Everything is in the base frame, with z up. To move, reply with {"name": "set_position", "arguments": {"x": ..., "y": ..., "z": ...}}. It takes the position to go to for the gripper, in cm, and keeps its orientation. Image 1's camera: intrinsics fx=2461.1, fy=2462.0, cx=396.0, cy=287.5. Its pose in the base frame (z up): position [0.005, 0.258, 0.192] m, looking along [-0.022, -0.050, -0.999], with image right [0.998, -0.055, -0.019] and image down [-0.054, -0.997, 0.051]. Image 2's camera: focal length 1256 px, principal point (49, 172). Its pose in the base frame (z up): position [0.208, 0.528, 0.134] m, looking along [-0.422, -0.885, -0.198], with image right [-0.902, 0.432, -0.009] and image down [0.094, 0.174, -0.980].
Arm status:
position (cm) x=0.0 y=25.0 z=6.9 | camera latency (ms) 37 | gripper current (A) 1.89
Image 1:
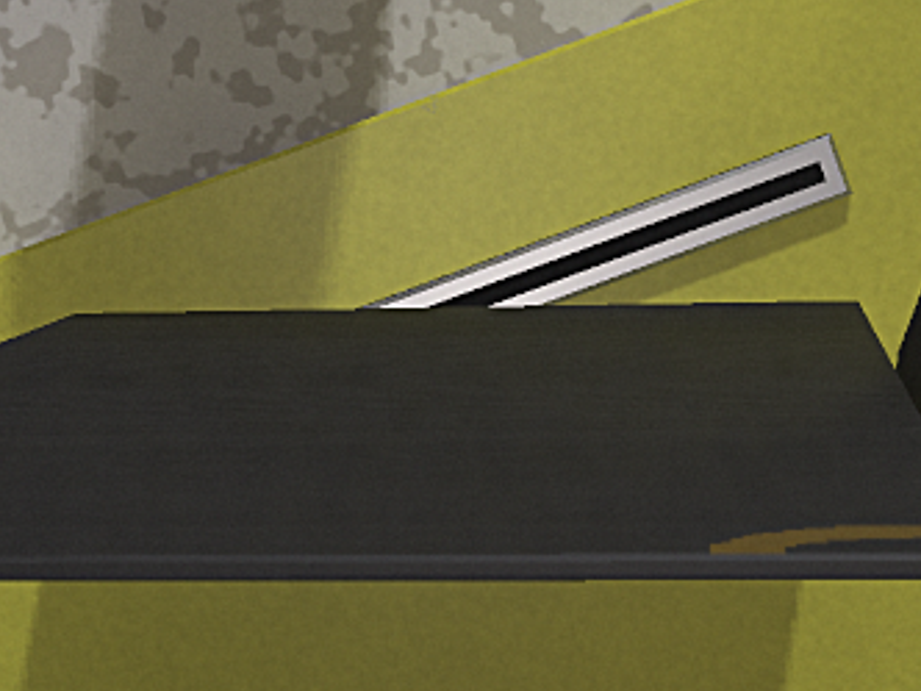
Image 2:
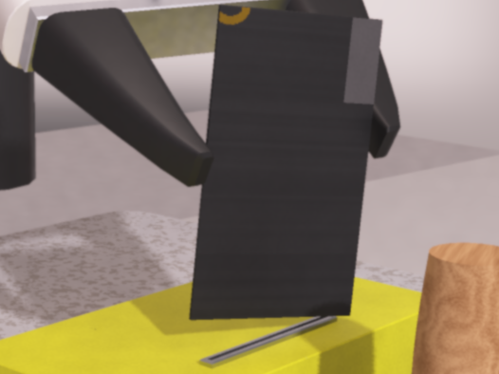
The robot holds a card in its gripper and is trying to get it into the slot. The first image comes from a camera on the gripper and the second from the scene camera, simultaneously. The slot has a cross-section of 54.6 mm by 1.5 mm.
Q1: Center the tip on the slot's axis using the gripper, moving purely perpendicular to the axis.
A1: {"name": "set_position", "arguments": {"x": 0.0, "y": 25.0, "z": 6.9}}
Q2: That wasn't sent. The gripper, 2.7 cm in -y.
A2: {"name": "set_position", "arguments": {"x": 0.0, "y": 22.3, "z": 6.9}}
